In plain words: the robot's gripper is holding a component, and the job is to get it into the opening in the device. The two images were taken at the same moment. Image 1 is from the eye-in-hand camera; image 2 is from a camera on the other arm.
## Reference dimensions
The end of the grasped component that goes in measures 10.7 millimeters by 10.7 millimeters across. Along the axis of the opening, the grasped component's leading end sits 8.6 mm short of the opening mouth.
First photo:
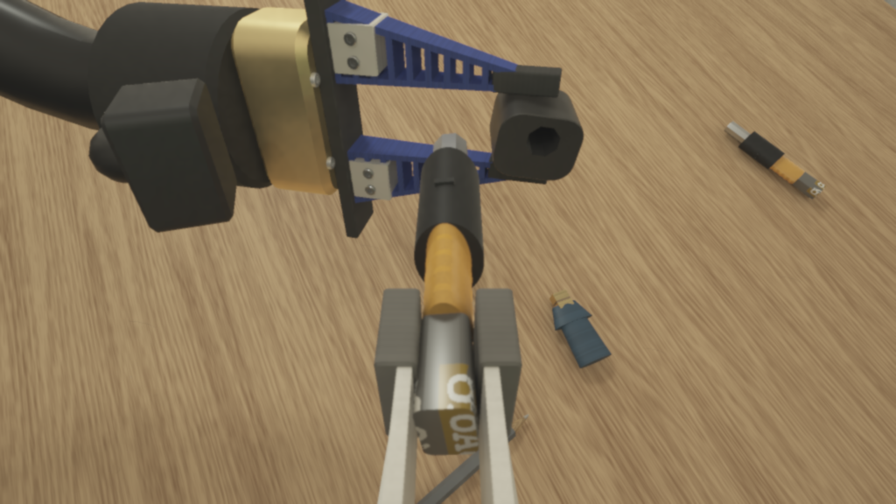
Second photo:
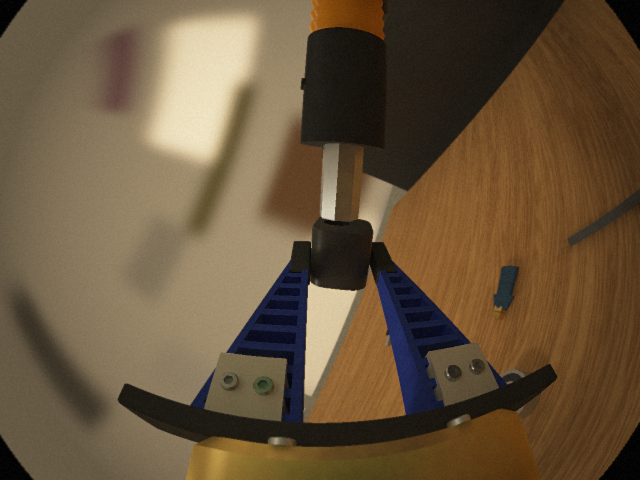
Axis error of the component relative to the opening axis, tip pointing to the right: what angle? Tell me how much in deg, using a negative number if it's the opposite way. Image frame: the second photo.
0

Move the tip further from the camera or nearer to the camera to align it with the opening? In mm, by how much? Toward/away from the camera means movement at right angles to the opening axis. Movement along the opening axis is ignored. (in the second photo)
further, 31.9 mm

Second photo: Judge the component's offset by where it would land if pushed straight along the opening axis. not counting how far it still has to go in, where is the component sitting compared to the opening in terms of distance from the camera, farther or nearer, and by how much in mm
nearer, 31.9 mm
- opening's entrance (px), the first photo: [543, 141]
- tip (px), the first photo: [450, 147]
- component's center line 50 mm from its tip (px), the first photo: [449, 247]
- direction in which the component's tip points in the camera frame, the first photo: [0.01, -0.67, 0.75]
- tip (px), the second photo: [338, 217]
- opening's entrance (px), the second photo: [336, 222]
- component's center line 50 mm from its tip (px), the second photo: [347, 55]
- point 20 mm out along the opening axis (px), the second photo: [340, 176]
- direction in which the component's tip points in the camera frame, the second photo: [-0.05, 0.96, 0.28]
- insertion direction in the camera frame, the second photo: [-0.05, 0.96, 0.28]
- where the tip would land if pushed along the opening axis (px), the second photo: [336, 245]
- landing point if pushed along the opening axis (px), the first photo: [450, 134]

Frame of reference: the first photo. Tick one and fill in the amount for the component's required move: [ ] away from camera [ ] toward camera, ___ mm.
Away from camera, 8.1 mm

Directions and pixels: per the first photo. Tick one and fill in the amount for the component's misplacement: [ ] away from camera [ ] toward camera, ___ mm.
Toward camera, 8.1 mm
